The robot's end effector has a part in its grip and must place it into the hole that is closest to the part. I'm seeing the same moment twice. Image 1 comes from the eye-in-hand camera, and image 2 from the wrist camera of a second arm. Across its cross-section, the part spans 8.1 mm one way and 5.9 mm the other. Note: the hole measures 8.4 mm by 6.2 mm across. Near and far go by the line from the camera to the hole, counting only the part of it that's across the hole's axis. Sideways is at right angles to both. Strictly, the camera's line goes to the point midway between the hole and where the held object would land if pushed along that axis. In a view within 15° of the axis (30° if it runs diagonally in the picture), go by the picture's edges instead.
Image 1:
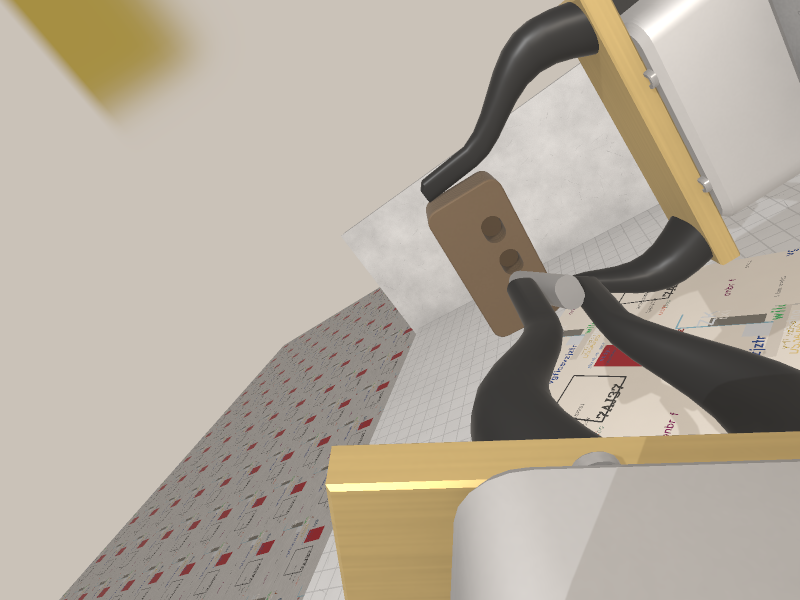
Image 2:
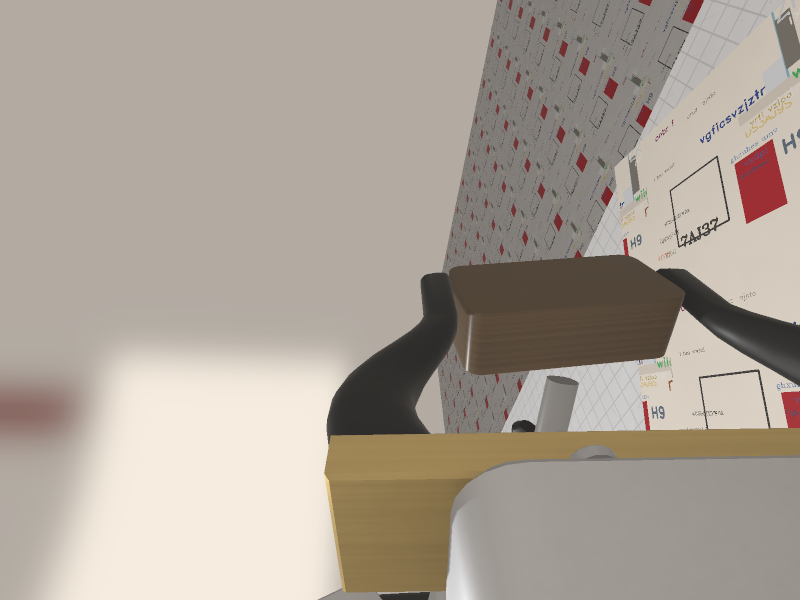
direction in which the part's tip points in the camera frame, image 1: [-0.13, -0.10, 0.99]
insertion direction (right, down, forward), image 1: [0.01, -0.42, 0.91]
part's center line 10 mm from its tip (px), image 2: (554, 416)
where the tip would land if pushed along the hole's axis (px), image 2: (570, 344)
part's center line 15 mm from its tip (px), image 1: (545, 288)
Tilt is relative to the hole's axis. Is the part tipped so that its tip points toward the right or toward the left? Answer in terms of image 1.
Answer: Its tip points toward the left.
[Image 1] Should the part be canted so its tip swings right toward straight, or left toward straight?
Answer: Right
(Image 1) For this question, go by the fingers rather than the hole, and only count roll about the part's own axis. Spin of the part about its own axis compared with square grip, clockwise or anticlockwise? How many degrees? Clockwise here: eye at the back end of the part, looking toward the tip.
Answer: 31° anticlockwise
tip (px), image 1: (521, 284)
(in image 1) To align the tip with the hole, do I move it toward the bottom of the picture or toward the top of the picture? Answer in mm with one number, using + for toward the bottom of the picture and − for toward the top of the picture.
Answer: -3
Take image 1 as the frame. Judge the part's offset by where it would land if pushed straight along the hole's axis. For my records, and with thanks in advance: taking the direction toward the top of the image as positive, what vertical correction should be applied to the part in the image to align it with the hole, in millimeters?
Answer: +3 mm
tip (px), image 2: (562, 380)
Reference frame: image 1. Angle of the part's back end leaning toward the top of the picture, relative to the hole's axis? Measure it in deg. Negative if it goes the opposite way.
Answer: 19
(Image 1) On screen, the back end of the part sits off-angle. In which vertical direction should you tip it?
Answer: Down
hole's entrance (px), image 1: (511, 261)
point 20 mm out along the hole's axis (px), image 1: (528, 288)
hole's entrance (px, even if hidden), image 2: (562, 347)
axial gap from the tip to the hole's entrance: 11 mm
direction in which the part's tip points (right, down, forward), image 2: [0.15, -0.97, -0.19]
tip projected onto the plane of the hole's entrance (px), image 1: (512, 270)
